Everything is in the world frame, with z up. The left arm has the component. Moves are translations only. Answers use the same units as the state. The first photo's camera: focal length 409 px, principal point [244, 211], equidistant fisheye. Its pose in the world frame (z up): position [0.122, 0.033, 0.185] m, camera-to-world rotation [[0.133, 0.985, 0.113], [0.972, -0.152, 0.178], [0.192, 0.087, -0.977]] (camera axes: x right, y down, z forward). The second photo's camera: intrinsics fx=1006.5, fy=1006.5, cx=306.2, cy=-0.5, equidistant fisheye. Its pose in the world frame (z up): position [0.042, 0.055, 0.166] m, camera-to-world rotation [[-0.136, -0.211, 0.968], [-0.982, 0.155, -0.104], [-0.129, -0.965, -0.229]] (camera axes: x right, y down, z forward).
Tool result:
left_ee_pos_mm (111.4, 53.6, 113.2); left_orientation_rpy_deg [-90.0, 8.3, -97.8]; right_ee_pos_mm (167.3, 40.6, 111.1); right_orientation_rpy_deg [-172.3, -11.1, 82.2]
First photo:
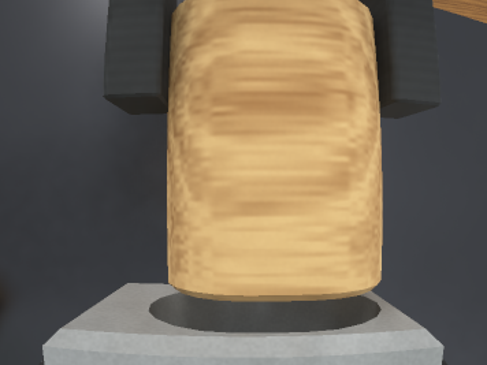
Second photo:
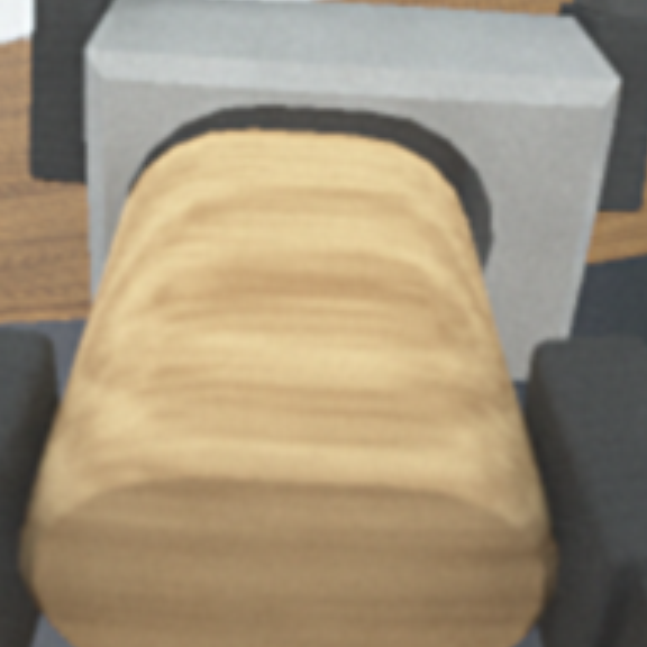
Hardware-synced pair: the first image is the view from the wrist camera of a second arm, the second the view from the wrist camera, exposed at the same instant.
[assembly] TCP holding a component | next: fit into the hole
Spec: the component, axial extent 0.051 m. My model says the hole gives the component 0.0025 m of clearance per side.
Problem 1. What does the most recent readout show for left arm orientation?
[-90.0, 8.3, -97.8]

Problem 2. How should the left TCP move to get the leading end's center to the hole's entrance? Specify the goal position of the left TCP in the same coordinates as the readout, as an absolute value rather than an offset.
(115.7, 51.7, 111.4)

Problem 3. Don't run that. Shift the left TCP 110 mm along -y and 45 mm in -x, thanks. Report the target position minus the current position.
(-45.0, -110.0, 0.0)
